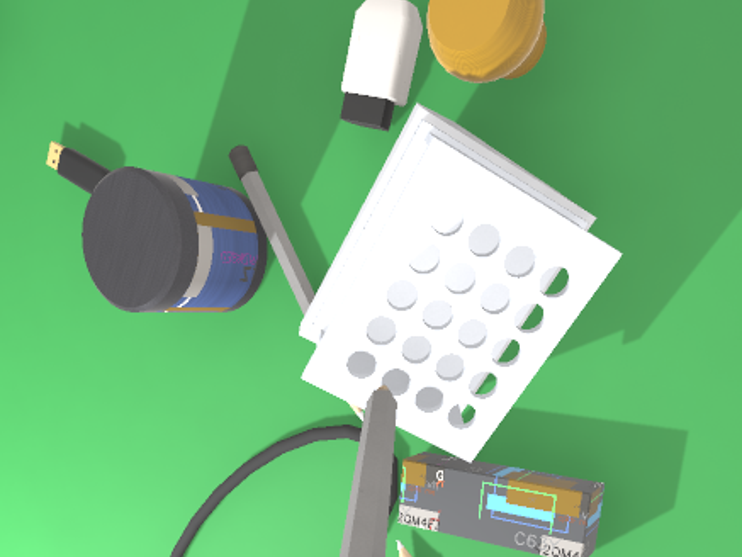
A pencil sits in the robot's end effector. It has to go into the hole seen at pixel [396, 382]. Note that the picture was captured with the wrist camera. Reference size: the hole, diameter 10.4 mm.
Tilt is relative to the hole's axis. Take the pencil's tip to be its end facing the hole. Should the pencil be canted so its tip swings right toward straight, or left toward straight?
Left
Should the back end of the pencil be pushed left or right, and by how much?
Right, 4.1°
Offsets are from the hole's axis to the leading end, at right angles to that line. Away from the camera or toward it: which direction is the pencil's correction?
Away from the camera.
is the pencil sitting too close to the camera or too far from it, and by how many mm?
too close to the camera, 6.5 mm
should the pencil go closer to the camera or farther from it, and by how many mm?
farther from the camera, 6.5 mm
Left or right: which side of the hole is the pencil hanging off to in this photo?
left
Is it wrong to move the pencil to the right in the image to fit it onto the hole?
No
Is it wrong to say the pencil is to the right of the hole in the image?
Yes
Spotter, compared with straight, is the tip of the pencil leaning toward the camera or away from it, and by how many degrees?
Away from the camera, 4.2°
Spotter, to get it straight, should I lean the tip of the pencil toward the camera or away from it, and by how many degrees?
Toward the camera, 4.2°
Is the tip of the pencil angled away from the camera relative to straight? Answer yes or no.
yes
